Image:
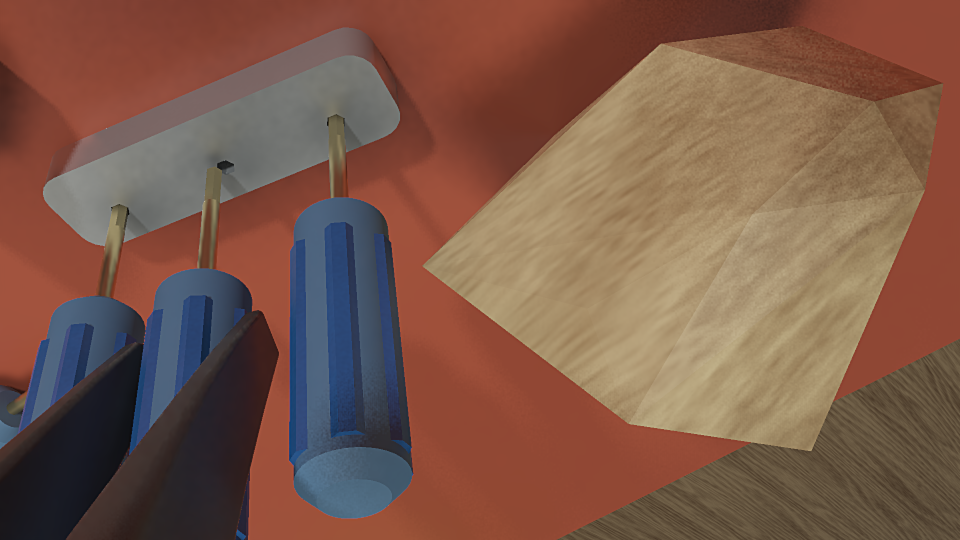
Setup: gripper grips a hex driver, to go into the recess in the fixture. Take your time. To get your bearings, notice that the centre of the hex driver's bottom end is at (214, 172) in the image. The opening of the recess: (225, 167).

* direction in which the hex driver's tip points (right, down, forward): [-0.15, -0.71, 0.69]
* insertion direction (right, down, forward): [-0.13, -0.72, 0.68]
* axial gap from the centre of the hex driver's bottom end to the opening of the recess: 2.1 mm
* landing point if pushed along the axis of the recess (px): (214, 165)

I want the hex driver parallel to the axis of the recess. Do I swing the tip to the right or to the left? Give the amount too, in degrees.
0.4 degrees right

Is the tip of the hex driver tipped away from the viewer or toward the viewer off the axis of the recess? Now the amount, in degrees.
1.1 degrees away

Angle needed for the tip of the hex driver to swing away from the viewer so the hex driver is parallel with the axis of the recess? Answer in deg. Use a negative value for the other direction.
-1.1
